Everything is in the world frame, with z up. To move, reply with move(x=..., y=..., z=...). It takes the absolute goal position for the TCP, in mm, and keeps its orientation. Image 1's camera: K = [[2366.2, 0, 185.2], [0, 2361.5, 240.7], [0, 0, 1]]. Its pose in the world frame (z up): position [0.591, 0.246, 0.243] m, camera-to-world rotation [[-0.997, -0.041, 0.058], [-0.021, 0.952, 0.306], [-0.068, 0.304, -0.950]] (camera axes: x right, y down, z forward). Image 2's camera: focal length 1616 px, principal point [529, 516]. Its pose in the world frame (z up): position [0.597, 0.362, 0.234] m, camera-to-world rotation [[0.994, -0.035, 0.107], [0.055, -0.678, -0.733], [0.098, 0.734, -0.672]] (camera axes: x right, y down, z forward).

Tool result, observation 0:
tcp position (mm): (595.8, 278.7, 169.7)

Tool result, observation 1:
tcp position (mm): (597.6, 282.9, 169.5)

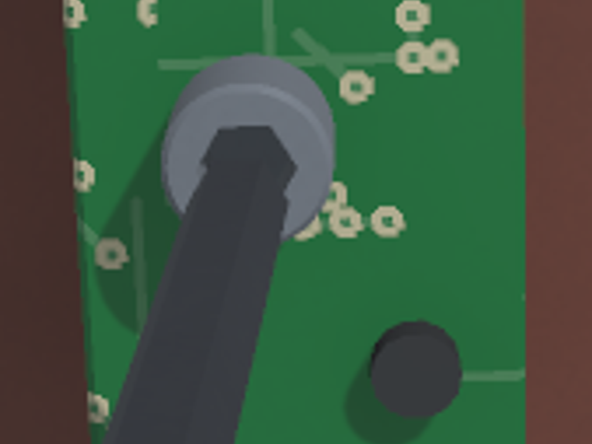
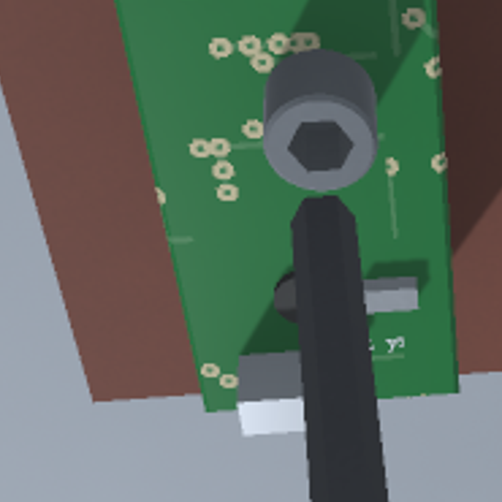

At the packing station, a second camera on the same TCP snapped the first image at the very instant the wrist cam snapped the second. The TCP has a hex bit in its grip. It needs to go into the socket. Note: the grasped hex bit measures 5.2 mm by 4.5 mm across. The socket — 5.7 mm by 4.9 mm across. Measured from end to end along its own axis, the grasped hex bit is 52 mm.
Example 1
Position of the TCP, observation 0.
(595.8, 278.7, 169.7)
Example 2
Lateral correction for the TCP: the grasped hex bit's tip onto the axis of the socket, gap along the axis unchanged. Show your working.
Now at (597.6, 282.9, 169.5)
Move by (0.0, 0.8, 0.0)
x: 597.6 + 0.0 = 597.6
y: 282.9 + 0.8 = 283.7
z: 169.5 + 0.0 = 169.5
Answer: move(x=597.6, y=283.7, z=169.5)
